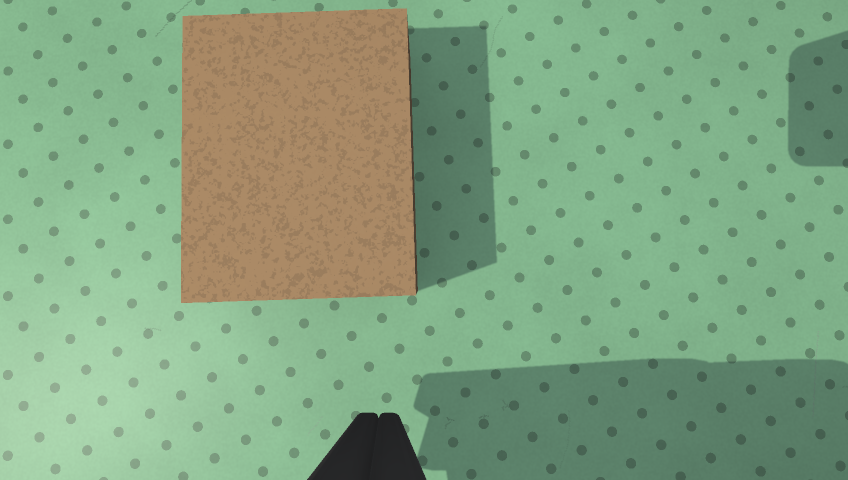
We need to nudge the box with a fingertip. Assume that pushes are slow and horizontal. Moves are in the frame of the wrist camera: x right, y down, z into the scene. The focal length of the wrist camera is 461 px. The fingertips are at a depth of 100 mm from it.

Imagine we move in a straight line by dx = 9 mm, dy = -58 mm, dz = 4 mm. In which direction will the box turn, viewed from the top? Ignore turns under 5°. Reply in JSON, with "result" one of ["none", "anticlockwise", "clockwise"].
{"result": "anticlockwise"}

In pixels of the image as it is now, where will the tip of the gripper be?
(419, 161)
